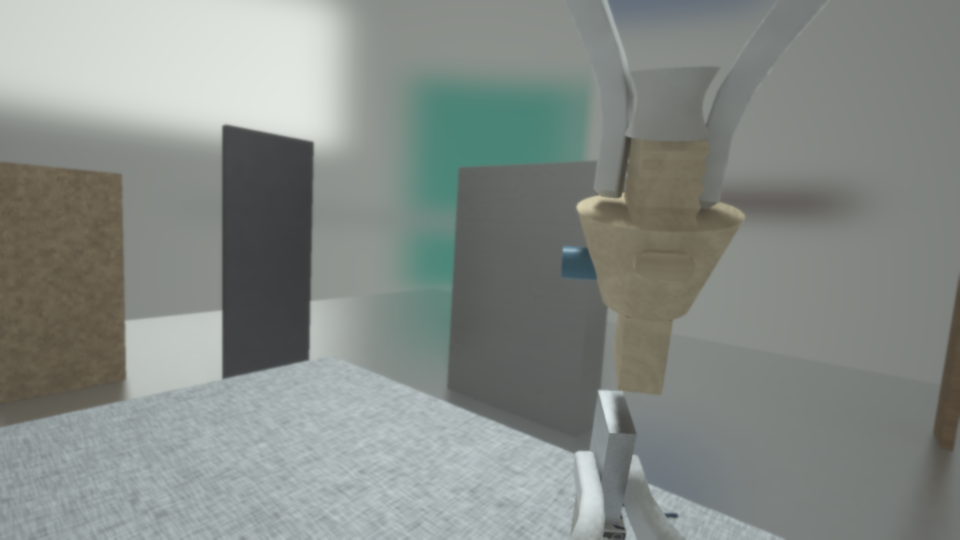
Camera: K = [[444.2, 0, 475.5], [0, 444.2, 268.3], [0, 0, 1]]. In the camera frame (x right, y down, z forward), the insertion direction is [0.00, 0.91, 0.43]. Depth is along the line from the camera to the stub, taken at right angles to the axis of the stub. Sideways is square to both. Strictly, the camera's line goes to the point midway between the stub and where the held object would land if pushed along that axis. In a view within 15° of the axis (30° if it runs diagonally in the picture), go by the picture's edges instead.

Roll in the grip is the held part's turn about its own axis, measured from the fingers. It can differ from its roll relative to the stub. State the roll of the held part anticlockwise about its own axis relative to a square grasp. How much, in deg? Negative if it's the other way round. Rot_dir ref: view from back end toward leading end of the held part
15
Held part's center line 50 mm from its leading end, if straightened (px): (664,217)
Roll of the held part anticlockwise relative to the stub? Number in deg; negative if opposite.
-9
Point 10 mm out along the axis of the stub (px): (620,385)
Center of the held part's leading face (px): (635,370)
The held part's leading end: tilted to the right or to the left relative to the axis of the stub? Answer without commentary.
Right
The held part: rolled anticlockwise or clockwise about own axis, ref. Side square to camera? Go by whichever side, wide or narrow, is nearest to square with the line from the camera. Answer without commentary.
Anticlockwise
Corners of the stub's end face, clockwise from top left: (598,390), (622,391), (636,434), (609,432)
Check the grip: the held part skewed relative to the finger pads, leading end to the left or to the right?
Right
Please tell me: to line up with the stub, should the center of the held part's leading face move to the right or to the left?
Left
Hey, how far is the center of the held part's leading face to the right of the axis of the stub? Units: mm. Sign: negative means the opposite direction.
3.5
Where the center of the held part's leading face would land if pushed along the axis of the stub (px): (629,403)
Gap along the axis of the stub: 13.0 mm
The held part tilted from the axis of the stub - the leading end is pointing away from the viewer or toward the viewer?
Toward
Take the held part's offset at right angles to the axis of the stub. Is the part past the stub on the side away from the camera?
Yes
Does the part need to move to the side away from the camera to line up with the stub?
No
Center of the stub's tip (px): (616,410)
